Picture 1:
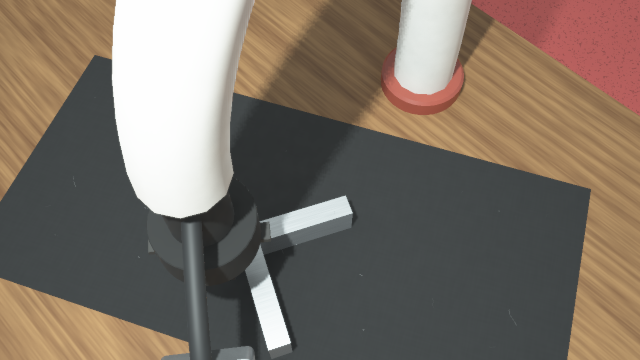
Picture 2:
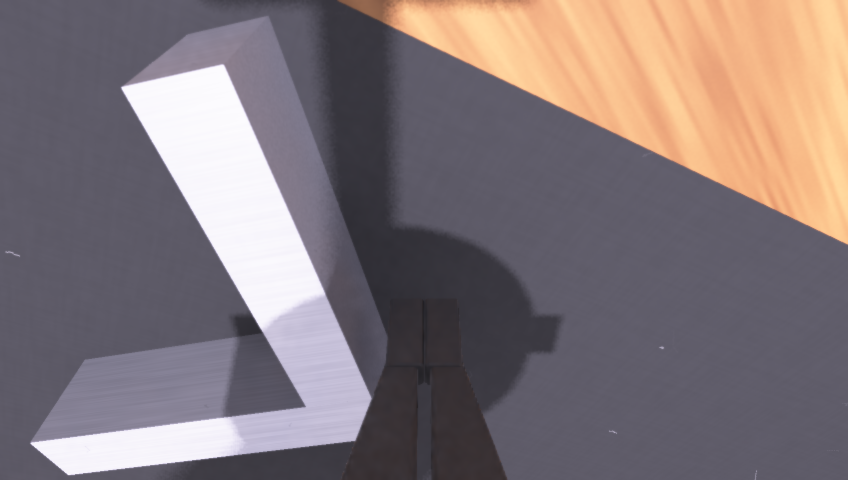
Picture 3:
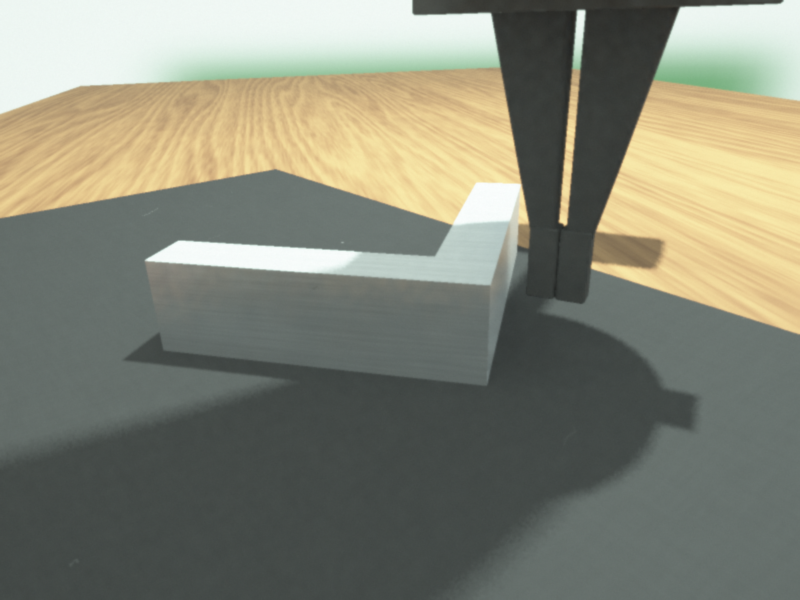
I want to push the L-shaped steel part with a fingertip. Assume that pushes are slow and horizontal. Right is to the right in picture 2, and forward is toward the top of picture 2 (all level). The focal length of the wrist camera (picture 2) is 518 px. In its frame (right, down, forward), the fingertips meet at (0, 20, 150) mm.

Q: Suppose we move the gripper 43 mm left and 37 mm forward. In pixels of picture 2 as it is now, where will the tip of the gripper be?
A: (249, 200)

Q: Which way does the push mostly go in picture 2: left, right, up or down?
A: left

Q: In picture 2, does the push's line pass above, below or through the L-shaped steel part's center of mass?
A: Above it

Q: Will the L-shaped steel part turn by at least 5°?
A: Yes

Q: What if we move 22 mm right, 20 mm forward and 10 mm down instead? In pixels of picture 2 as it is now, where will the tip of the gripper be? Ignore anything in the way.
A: (501, 233)

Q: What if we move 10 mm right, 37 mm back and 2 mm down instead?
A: (454, 382)

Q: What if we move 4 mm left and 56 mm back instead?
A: (411, 420)
